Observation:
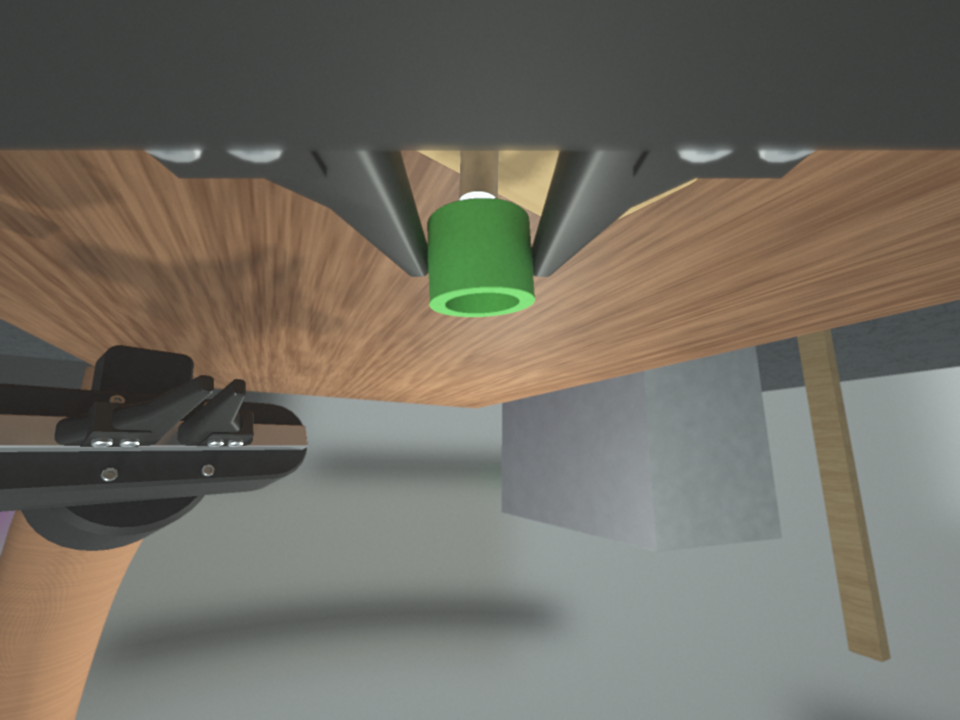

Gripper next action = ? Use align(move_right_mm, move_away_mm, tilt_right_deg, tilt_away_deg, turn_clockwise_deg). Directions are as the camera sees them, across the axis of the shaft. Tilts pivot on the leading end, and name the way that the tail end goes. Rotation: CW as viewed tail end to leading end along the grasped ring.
align(-0.1, 6.3, -4, -5, 0)
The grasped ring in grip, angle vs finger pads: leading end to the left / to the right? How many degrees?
left, 3°
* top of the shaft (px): [478, 204]
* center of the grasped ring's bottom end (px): [478, 223]
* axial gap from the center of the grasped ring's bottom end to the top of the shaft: 8.8 mm
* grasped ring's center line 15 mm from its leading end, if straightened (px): [476, 291]
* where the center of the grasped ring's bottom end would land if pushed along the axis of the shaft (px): [479, 186]
